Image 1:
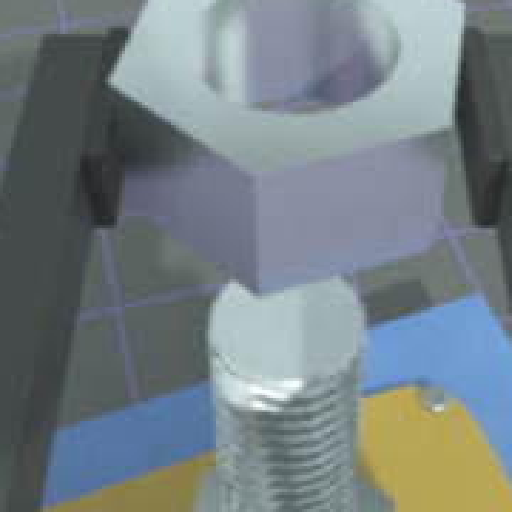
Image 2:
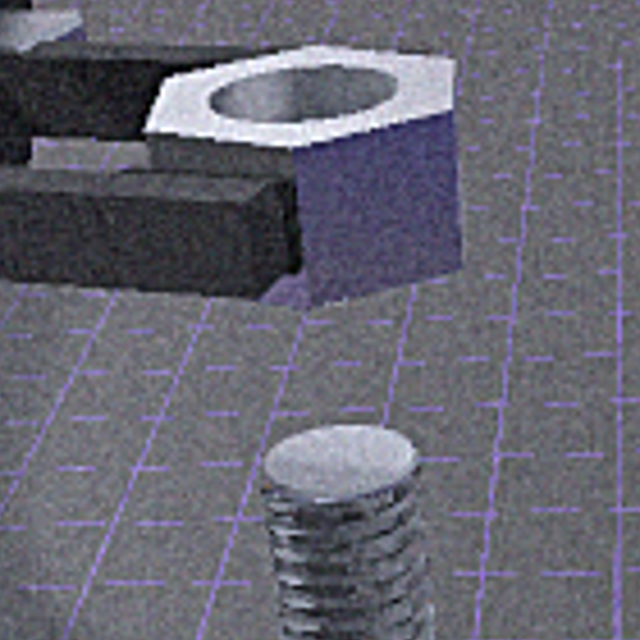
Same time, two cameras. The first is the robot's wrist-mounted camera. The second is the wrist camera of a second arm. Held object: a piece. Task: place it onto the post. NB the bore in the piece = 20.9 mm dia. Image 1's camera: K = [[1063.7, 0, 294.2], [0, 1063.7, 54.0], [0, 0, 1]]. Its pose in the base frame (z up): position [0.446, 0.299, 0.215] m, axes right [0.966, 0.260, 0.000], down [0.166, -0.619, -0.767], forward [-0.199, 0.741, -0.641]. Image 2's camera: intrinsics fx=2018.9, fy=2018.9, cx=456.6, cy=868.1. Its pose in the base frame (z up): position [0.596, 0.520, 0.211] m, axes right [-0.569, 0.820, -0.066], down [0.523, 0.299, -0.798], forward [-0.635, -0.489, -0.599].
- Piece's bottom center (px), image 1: [294, 163]
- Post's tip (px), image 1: [287, 317]
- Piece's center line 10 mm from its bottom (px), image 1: [294, 94]
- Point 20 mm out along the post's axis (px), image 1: [286, 207]
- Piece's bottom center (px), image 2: [320, 249]
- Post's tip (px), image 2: [338, 457]
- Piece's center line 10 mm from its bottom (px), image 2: [311, 159]
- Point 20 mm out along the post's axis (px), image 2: [320, 296]
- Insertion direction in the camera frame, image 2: [0.07, 0.80, 0.60]
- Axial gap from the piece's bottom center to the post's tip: 26 mm
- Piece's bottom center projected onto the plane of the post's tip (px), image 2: [343, 461]
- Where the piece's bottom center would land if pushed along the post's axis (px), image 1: [294, 309]
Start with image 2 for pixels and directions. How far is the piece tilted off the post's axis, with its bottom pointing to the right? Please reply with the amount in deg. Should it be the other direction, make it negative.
0.0
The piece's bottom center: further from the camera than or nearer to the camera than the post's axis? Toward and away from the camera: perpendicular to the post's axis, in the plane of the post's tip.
Nearer
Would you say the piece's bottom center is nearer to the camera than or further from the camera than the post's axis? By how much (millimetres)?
Nearer, 1 mm
